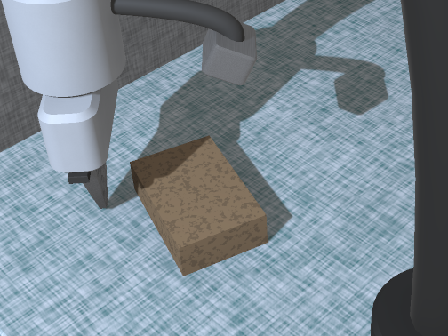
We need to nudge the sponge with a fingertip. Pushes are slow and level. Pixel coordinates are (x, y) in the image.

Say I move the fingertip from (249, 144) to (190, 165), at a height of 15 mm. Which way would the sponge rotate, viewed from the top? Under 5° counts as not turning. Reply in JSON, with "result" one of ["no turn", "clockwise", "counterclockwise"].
{"result": "counterclockwise"}
